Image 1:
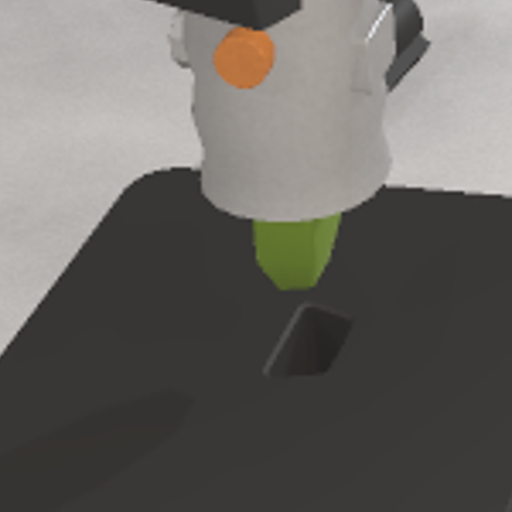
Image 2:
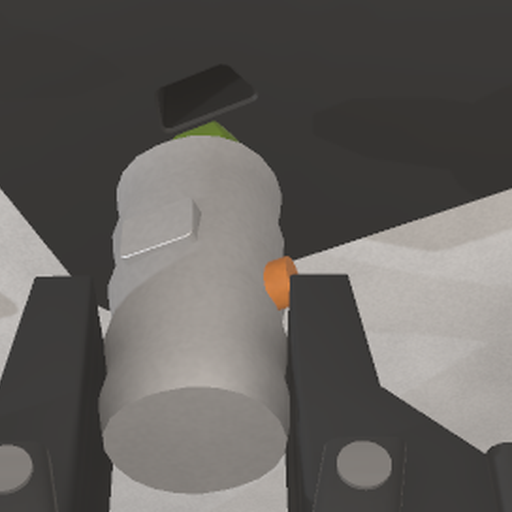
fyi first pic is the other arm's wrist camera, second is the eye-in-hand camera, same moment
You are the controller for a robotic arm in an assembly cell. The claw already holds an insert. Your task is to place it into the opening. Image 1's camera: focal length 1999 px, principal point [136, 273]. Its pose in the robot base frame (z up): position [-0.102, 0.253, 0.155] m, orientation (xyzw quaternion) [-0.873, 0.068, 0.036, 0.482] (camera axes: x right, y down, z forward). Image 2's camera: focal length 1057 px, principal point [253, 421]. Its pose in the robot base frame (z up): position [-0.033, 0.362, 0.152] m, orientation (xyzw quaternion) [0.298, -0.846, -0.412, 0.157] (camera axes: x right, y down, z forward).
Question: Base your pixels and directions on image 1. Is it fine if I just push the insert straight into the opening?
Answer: Yes. It's lined up and straight, so push it straight in.
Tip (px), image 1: [306, 270]
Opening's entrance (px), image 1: [312, 340]
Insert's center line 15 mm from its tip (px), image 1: [293, 147]
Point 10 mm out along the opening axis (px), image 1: [304, 263]
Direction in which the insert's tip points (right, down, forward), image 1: [0.13, 0.84, 0.53]
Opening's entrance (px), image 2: [200, 96]
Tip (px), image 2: [200, 139]
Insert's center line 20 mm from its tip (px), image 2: [198, 245]
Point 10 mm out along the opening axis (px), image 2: [200, 143]
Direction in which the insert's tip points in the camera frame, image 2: [-0.02, -0.79, 0.61]
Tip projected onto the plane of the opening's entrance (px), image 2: [201, 95]
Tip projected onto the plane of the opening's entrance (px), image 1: [313, 341]
